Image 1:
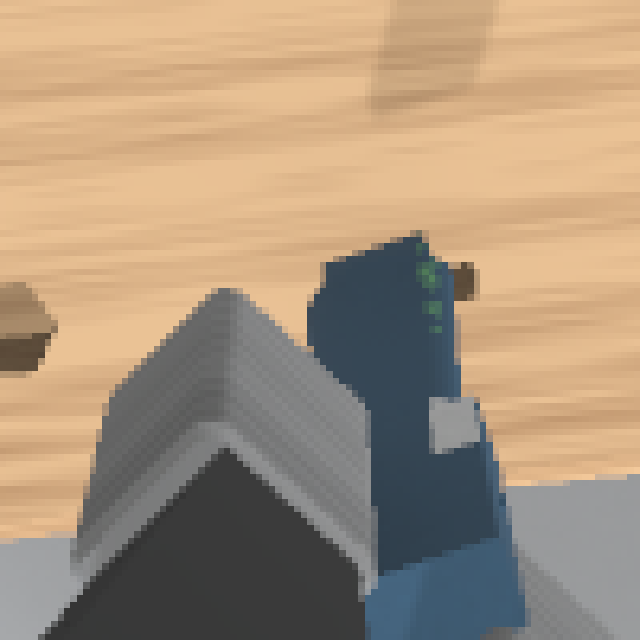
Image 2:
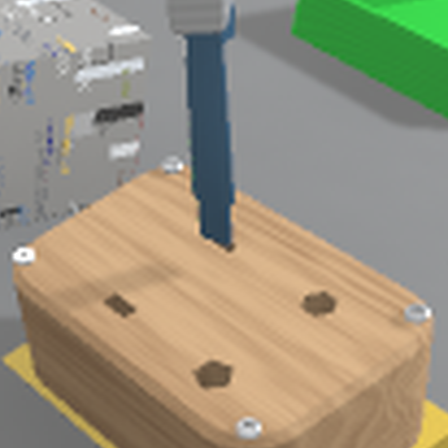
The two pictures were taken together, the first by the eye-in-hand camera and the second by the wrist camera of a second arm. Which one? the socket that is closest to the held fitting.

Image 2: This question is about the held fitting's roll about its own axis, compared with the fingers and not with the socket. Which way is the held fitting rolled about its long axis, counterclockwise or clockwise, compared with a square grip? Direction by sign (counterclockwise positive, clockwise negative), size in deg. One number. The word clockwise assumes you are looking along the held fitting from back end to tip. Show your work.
Across its tip, its midline runs from (202, 234) to (230, 244)
Square in the fingers, that would run from (198, 239) to (233, 239)
So it's rolled about 28° clockwise
Final answer: -28
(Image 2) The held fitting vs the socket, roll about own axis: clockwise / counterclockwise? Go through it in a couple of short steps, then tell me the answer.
Across its tip, its midline runs from (202, 234) to (230, 244)
Matched to the socket, that would run from (204, 232) to (227, 246)
So it's rolled about 13° counterclockwise
Final answer: Counterclockwise
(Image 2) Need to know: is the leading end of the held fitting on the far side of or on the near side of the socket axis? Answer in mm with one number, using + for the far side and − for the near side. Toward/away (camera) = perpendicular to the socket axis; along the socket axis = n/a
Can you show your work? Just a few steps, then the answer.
Image 2: tip at (216, 239), socket at (220, 241)
Image 1: tip at (376, 257), socket at (417, 286)
Let g be the gap along the axis, d the offset away from image 2's camera, and s the offset to the right in image 2
s ≈ -0.9 mm
In image 2 it looks 0.5 mm out along the axis: 0.77 g + 0.64 d = 0.5
In image 1 it looks -2.4 mm across the axis (right is positive): 0.76 d - 0.65 s = -2.4
Solving: g = 3.9 mm, d = -3.9 mm
Final answer: -3.9
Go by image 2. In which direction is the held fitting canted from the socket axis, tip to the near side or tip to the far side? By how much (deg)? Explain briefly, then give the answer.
If it were straight, the held fitting would be seen about 50° from end-on
It's seen about 50° from end-on
Its back end leans 50 - 50 = 0°
Final answer: 0 degrees
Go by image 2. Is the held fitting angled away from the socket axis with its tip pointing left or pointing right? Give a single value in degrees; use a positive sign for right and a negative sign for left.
0
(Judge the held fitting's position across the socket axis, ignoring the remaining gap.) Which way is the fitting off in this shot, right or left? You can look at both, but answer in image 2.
It's off to the left.
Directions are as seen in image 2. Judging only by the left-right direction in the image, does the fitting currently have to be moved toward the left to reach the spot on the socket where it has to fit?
No
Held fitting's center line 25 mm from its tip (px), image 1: (384, 358)
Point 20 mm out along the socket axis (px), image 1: (427, 366)
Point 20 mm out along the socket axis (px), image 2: (216, 160)
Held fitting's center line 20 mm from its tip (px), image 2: (211, 156)
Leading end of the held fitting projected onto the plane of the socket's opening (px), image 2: (217, 254)
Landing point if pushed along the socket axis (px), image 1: (375, 244)
